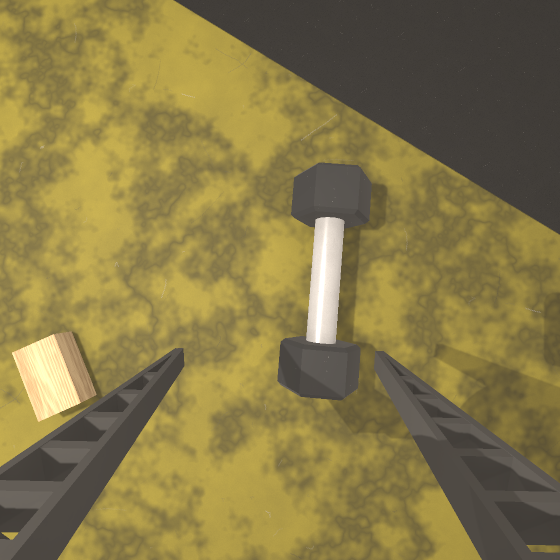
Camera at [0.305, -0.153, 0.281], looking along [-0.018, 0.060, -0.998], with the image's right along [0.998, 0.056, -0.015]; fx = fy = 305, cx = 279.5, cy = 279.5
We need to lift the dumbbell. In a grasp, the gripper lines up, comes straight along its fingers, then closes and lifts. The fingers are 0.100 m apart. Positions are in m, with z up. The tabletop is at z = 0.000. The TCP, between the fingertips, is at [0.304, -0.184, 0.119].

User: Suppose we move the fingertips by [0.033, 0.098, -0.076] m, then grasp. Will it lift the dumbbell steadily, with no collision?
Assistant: No

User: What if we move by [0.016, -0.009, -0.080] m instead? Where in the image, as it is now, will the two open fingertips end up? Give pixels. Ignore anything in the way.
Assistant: [236, 350] and [364, 352]

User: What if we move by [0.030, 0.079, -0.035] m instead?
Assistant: [255, 227] and [408, 228]

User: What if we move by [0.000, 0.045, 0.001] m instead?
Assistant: [189, 272] and [378, 274]

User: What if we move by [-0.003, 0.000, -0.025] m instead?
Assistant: [192, 349] and [357, 351]

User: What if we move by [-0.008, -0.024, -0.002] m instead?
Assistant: [167, 401] and [356, 404]

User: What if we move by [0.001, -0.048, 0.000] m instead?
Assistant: [178, 450] and [372, 454]

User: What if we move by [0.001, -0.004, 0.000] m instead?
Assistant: [185, 364] and [376, 366]

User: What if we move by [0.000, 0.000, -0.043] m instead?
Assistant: [205, 344] and [355, 346]
